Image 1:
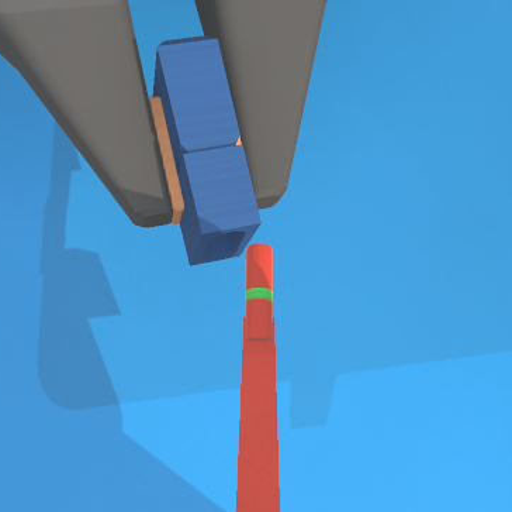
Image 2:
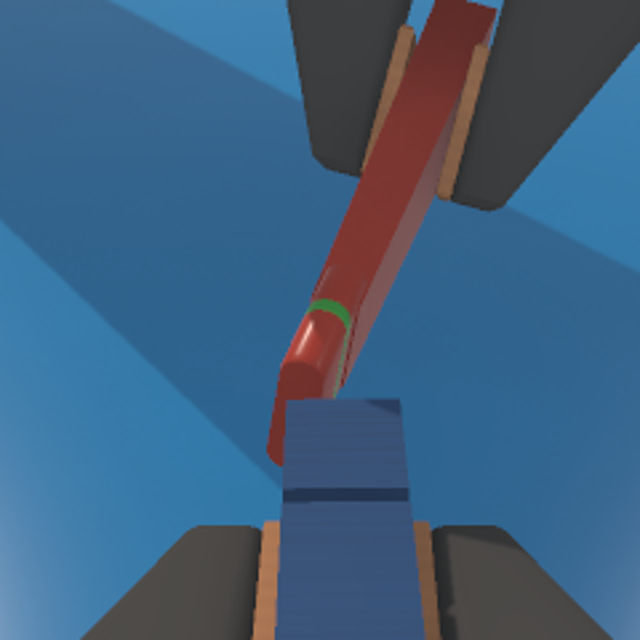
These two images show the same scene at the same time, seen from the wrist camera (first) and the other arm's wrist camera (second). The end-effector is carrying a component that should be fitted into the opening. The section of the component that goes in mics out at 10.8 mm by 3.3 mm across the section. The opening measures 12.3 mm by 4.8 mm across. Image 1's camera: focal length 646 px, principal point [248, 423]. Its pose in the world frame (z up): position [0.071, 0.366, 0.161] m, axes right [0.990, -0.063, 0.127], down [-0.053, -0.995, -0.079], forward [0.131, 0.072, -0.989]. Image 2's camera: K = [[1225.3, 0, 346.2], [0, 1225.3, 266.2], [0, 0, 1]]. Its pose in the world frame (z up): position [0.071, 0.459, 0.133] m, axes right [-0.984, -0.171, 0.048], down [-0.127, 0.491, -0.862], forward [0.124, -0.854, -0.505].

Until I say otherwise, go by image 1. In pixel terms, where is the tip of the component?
[259, 260]
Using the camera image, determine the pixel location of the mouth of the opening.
[222, 246]
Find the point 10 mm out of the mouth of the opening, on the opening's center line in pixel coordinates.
[240, 320]
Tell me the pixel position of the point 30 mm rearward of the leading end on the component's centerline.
[257, 497]
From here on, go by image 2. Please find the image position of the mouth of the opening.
[343, 491]
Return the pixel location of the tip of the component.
[294, 417]
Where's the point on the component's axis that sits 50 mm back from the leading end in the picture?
[434, 103]
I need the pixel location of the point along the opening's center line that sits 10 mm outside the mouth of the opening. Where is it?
[341, 411]
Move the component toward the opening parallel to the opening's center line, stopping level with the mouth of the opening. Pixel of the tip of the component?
[293, 446]
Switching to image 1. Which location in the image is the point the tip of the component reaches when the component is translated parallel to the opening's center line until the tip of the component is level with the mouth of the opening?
[252, 232]
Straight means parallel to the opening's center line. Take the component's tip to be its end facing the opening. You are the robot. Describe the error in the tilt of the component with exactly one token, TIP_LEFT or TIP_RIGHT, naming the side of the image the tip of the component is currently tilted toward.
TIP_RIGHT
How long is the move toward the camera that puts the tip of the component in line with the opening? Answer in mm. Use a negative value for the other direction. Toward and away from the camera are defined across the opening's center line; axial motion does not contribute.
-2.9
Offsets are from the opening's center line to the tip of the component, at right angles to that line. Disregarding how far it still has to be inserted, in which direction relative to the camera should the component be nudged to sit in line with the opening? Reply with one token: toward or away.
away
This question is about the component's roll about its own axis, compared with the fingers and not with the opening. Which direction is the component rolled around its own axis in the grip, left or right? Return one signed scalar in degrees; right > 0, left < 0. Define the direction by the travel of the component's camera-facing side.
0
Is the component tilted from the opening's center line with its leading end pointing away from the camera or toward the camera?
away
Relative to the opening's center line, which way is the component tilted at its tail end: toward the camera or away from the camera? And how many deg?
toward, 12°
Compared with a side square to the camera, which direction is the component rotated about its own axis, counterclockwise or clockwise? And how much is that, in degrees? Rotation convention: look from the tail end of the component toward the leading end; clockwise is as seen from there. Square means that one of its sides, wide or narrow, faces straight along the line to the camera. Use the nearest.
0°
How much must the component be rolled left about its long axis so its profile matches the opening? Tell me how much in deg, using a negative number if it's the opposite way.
-10
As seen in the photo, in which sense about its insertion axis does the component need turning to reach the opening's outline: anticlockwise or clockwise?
clockwise
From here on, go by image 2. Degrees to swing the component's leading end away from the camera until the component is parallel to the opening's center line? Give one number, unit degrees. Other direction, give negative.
-8
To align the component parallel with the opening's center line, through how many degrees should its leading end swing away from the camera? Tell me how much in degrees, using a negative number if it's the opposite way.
-8
